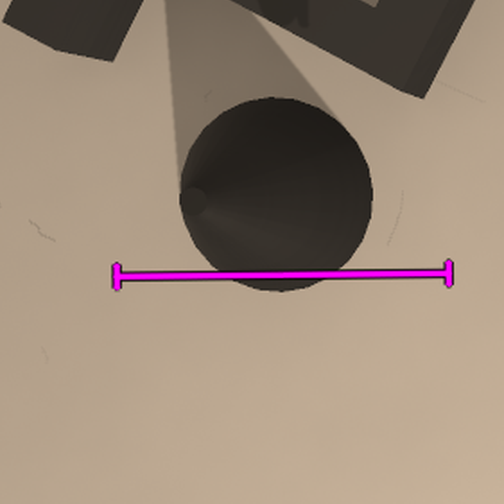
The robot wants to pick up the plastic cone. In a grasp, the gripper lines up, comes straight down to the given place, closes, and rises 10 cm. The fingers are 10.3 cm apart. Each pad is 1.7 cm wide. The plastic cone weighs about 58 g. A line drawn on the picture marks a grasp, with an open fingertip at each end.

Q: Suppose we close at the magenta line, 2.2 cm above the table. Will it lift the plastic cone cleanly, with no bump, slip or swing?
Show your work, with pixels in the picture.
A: Open fingertips: (116, 276) and (448, 273)
Way in: clear.
The fingers overlap it by 0.9 cm from their tips.
They only catch its edge, so the first finger pushes it aside.
Answer: No
